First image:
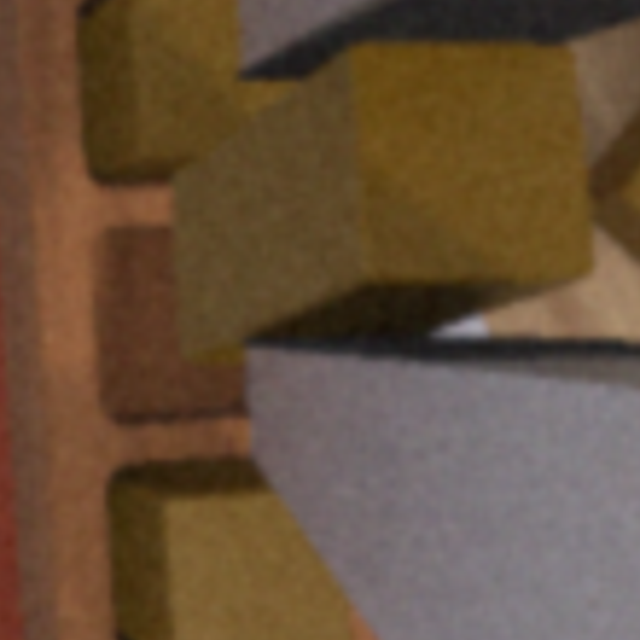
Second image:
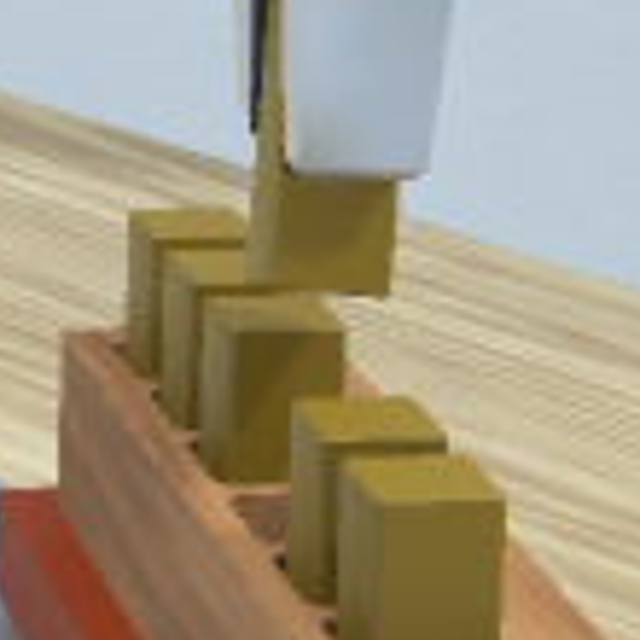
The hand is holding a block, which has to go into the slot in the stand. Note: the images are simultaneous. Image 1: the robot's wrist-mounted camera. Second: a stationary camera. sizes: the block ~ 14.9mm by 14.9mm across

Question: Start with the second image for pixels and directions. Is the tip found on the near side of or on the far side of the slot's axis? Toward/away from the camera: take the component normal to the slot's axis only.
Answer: far side
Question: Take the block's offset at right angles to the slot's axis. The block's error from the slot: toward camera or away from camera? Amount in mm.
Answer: Away from camera, 4.3 mm.
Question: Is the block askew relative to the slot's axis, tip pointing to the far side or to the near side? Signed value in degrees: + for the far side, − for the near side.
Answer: -10
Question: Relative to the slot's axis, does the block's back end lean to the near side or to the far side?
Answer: far side
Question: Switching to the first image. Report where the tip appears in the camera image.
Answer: (266, 267)
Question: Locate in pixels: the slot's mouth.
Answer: (192, 321)
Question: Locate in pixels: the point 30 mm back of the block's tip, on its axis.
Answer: (419, 187)
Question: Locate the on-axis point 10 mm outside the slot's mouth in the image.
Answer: (217, 322)
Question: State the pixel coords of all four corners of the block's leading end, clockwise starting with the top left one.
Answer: (168, 173), (350, 172), (364, 361), (180, 364)
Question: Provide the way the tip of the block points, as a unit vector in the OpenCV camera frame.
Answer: [-0.21, 0.17, 0.96]
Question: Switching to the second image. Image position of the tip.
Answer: (316, 286)
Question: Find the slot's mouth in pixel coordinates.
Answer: (314, 517)
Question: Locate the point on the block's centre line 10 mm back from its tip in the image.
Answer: (323, 202)
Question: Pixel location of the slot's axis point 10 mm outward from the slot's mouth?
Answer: (317, 435)
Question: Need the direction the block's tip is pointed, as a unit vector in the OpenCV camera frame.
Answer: [-0.10, 0.99, -0.08]
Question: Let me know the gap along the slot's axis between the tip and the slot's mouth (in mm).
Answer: 26.9 mm
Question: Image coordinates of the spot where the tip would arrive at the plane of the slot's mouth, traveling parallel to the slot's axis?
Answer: (308, 505)
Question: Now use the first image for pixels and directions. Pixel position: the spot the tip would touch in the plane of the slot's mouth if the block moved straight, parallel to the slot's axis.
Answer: (193, 273)
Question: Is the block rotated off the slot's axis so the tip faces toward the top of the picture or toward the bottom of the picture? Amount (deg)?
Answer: down, 9 deg
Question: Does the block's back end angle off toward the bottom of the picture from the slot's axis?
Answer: no
